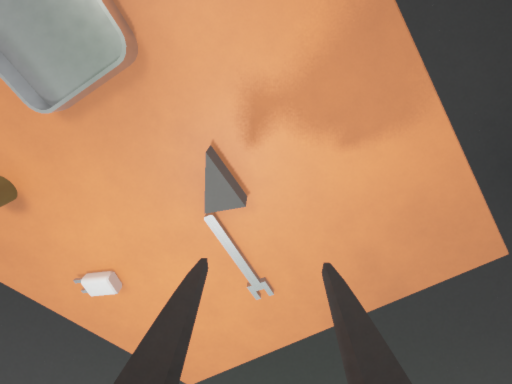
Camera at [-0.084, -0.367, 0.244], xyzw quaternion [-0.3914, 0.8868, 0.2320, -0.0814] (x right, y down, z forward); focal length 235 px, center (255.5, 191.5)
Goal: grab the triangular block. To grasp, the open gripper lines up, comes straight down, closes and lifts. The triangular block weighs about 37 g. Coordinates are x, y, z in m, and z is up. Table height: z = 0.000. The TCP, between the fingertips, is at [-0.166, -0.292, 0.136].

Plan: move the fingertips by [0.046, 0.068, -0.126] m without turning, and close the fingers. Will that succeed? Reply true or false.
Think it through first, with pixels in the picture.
Open fingertips: [162, 187] and [225, 188]
Their height above the table: 0.010 m
Way in: a finger hits the triangular block at [225, 198].
Answer: false
